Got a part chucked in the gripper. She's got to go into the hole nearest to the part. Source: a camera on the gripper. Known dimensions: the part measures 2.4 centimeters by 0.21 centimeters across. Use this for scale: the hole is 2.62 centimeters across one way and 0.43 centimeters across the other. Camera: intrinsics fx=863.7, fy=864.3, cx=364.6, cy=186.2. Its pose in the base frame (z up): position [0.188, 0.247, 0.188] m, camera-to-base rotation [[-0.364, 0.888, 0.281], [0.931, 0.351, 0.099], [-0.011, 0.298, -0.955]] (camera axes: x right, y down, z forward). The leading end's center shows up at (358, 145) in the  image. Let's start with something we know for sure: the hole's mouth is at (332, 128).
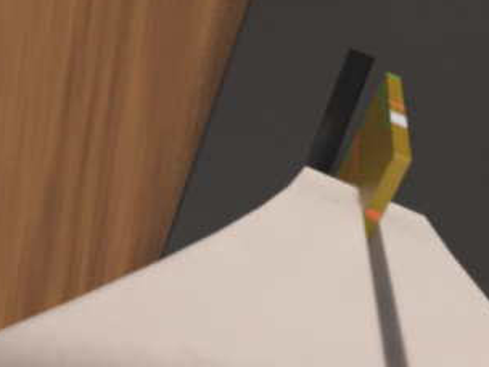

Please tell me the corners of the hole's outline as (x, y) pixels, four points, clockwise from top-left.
(349, 47), (375, 57), (316, 205), (292, 196)
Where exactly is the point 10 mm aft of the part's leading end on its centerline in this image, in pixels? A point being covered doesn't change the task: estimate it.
(358, 172)
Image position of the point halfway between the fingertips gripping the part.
(354, 211)
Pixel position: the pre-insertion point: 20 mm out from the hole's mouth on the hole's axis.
(326, 162)
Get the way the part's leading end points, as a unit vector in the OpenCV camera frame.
[0.00, -0.40, 0.92]
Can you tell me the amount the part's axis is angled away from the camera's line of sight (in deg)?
21
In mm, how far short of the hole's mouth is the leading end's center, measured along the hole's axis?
Unclear when looking along the axis: probably 8 to 23 mm. A side view would settle it.
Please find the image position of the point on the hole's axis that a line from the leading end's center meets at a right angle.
(329, 147)
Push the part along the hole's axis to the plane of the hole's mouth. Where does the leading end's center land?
(359, 127)
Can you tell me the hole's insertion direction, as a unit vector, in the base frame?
[0.00, 0.00, -1.00]
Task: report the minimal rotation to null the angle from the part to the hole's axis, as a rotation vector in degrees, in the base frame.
[3, -6, 0]
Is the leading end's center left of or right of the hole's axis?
Right
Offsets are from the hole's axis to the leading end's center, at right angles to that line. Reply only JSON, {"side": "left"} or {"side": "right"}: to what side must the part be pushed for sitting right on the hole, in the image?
{"side": "left"}
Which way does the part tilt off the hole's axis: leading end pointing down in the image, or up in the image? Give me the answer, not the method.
Up
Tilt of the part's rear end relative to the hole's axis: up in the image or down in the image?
Down
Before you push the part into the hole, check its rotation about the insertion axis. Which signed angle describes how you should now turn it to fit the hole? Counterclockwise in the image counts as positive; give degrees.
+3°
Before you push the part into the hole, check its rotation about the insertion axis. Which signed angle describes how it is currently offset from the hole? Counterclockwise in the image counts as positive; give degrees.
-3°
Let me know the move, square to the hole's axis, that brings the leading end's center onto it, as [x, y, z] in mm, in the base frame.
[1.8, -3.9, 0.0]
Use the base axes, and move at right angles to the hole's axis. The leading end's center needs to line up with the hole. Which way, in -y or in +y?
-y
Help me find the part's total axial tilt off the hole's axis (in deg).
6
